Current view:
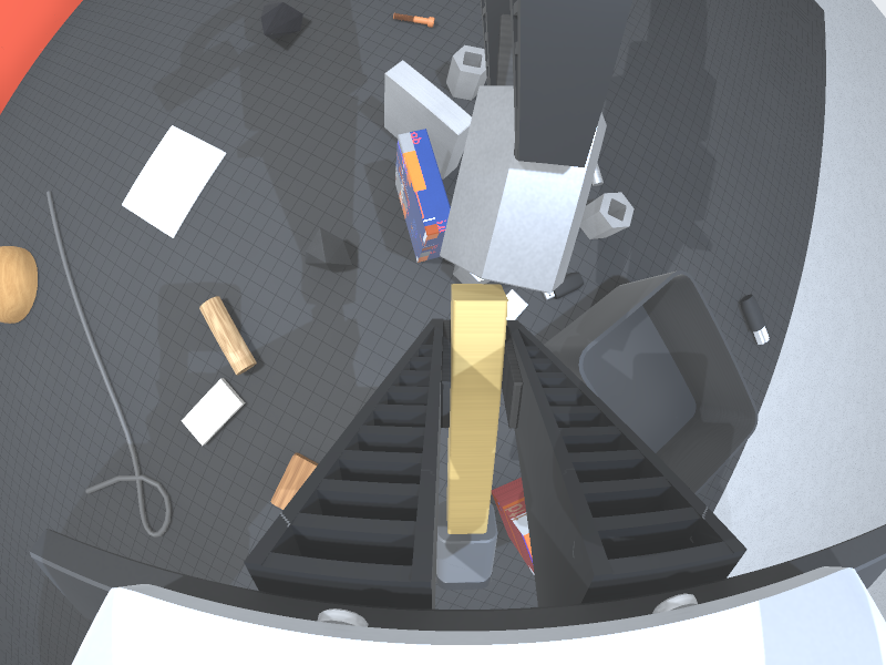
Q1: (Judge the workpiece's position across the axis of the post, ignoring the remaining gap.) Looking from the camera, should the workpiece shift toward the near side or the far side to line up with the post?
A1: Far side
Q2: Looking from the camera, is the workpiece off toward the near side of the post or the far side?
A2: Near side
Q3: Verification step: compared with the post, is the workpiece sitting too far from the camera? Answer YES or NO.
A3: NO
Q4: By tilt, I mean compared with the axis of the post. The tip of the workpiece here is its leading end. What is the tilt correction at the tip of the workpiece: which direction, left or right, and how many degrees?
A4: Right, 12°
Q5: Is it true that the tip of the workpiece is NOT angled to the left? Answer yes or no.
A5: no
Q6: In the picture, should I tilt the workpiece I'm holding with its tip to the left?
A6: No
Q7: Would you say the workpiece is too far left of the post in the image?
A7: No
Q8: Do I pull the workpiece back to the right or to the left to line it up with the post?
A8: left
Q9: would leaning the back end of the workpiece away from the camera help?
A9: no
